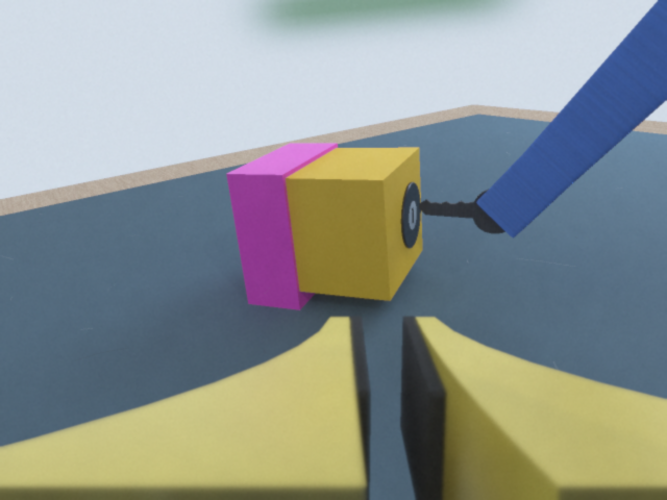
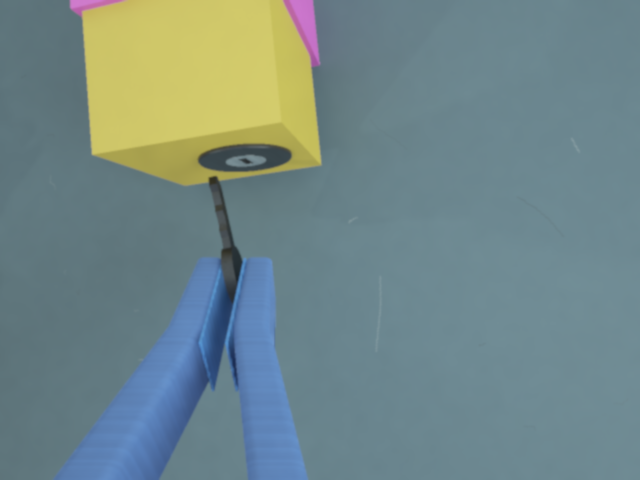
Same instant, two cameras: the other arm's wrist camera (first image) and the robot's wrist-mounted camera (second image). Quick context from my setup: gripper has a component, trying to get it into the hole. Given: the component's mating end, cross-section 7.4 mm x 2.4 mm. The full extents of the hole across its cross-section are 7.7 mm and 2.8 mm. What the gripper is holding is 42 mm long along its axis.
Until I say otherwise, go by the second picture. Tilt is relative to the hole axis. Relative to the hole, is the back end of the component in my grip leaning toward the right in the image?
Yes
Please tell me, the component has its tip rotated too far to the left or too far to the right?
Too far to the left.
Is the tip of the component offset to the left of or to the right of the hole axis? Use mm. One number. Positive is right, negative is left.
-11.1
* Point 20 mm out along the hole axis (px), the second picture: [251, 220]
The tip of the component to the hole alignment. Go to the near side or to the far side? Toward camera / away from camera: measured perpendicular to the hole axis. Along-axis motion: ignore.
Far side
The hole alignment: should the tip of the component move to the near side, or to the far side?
Far side
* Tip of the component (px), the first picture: [419, 205]
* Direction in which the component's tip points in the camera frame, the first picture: [-0.96, -0.09, 0.25]
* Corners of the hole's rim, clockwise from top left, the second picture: [237, 159], [245, 157], [254, 163], [246, 164]
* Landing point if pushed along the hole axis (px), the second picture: [211, 159]
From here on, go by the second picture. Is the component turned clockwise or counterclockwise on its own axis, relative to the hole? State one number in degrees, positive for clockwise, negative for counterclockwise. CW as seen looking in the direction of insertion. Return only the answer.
11
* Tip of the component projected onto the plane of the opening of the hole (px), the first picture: [407, 205]
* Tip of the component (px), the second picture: [213, 177]
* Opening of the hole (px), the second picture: [246, 161]
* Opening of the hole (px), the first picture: [412, 215]
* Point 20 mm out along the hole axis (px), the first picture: [455, 217]
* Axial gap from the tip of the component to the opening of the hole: 5.6 mm
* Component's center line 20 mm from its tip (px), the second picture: [226, 237]
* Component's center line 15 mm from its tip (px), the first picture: [453, 208]
